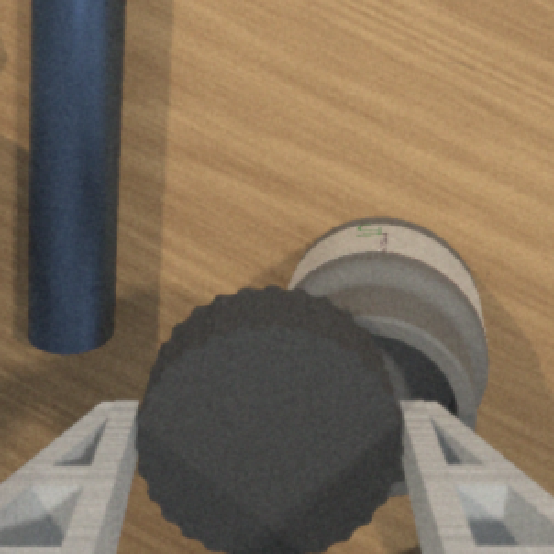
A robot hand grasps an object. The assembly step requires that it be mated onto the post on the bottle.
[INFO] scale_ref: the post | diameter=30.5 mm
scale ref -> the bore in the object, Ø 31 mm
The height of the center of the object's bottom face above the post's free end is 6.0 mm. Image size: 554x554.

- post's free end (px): (373, 410)
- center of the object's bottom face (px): (269, 397)
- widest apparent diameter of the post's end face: 198 px
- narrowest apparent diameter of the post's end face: 171 px
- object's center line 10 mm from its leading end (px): (269, 442)
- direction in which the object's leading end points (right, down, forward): [-0.01, -0.20, 0.98]
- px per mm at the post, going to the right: 6.8
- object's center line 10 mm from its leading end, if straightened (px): (255, 441)
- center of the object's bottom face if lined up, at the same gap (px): (370, 435)
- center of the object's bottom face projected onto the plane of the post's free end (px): (276, 374)
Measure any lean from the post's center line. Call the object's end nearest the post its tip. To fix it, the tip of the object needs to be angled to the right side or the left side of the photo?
It needs to be angled to the right side.
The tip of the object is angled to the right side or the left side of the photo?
It is angled to the left side.
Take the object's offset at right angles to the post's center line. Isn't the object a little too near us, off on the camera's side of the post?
Yes
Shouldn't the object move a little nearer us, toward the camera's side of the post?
No
